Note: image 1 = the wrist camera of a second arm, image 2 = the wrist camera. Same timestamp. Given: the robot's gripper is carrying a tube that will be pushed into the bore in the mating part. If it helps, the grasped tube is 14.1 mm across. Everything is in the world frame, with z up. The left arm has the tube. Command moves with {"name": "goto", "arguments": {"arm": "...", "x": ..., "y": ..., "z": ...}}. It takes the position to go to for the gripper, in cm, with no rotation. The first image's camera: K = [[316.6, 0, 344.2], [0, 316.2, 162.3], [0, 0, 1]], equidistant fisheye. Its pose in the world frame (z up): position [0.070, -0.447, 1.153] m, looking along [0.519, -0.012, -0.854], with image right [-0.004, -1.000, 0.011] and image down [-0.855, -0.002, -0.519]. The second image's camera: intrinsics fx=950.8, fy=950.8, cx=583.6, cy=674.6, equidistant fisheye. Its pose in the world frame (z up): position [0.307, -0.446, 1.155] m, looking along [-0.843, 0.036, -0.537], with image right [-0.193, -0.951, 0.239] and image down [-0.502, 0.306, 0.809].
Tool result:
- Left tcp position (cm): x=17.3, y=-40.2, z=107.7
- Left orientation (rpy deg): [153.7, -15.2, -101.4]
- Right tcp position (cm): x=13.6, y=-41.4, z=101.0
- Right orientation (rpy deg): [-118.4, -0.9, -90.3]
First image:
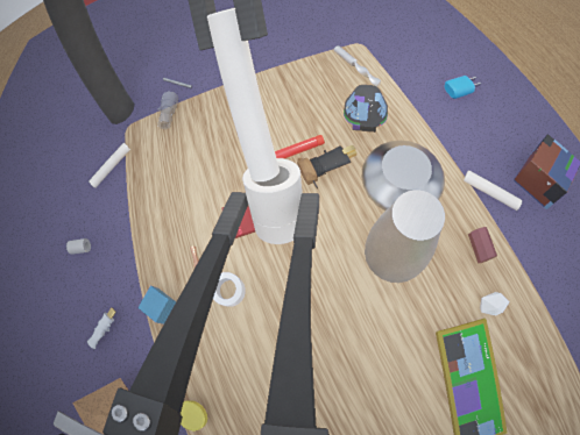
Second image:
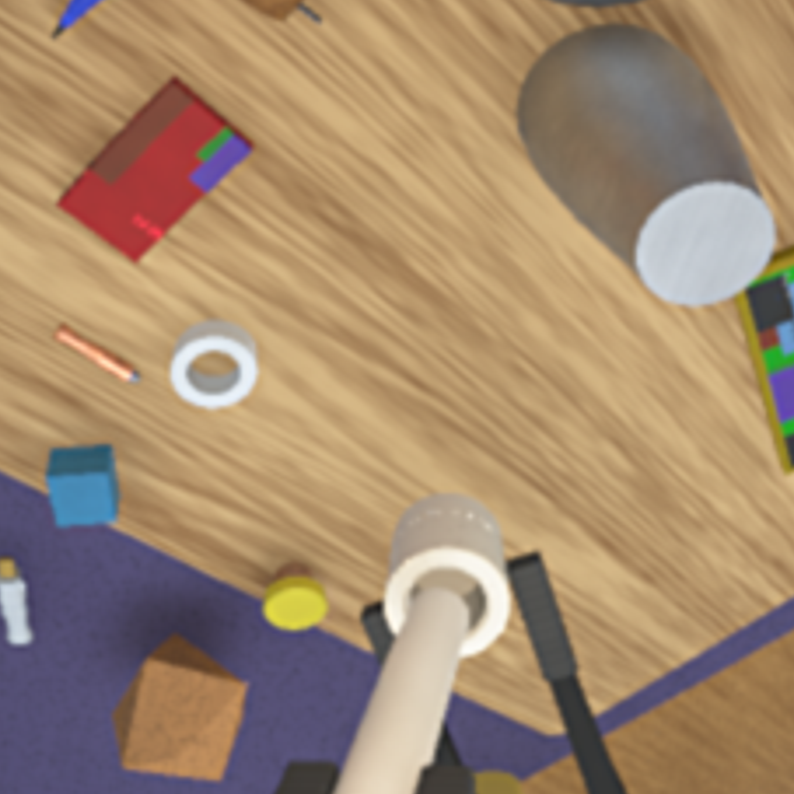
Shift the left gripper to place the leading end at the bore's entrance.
{"name": "goto", "arguments": {"arm": "left", "x": 17.4, "y": -40.5, "z": 107.5}}
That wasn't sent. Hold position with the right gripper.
{"name": "goto", "arguments": {"arm": "right", "x": 13.6, "y": -41.4, "z": 101.0}}
